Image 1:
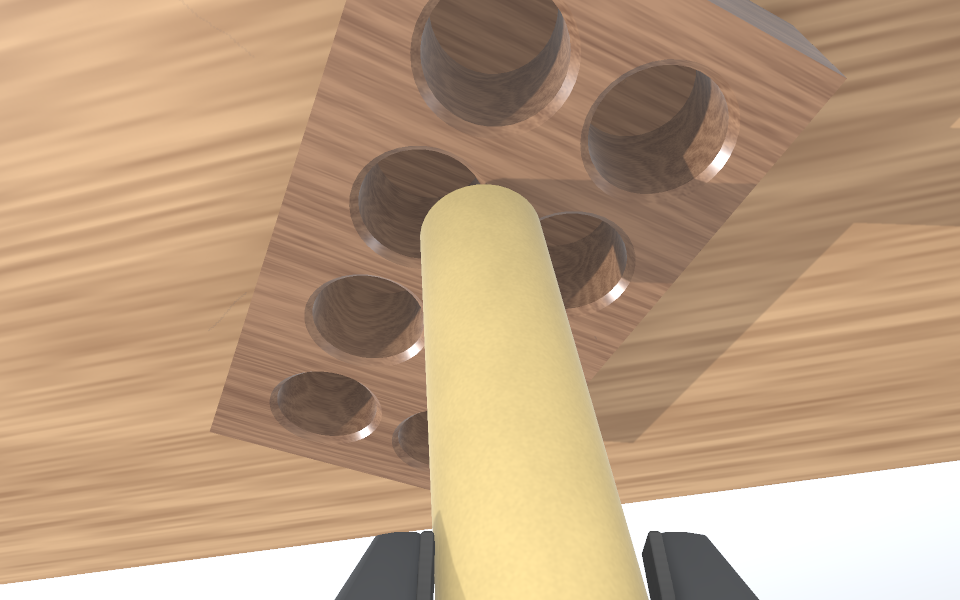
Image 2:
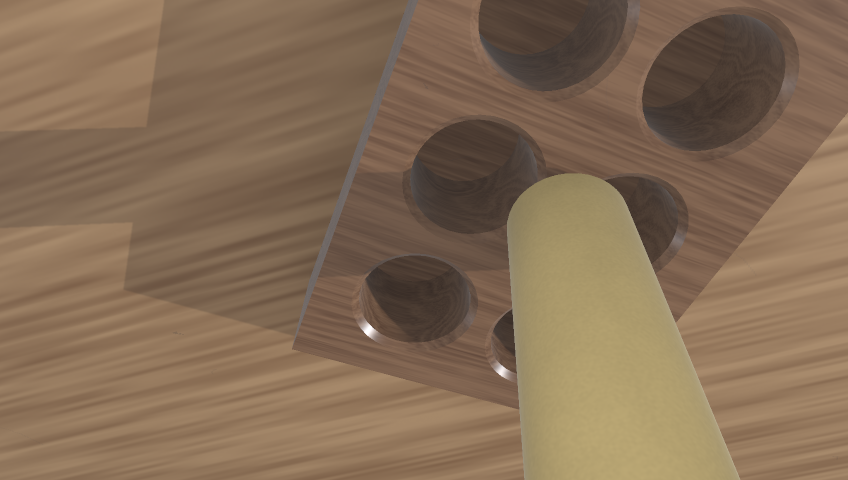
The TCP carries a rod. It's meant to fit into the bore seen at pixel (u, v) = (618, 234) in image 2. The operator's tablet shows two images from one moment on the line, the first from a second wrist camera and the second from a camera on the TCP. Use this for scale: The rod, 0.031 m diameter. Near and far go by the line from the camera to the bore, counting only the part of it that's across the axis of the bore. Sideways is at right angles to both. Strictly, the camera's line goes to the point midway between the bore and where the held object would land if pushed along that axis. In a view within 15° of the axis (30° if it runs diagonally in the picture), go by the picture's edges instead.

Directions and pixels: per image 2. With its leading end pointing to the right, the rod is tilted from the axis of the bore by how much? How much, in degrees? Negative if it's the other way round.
5
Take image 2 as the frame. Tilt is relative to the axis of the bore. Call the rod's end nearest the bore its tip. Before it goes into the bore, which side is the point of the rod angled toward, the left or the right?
It's angled toward the right.
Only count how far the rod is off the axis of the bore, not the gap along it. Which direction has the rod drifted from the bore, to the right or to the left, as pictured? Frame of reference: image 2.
It has drifted to the left.
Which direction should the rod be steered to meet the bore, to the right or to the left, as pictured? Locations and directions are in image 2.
It should be steered to the right.
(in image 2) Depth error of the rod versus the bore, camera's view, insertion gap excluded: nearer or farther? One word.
nearer
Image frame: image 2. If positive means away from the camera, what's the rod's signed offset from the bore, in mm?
-11.5 mm
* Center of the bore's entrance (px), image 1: (422,211)
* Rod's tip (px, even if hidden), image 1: (480,233)
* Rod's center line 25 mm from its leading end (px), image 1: (490,294)
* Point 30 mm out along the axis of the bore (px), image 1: (412,286)
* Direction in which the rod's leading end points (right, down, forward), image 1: [-0.09, -0.66, 0.75]
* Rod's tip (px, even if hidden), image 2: (566,222)
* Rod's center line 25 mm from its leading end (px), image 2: (579,281)
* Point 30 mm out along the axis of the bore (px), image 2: (657,305)
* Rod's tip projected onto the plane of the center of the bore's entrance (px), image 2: (565,219)
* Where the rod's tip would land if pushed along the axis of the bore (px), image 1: (480,230)
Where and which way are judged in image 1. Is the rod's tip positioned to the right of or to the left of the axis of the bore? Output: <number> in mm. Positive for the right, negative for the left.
15.1
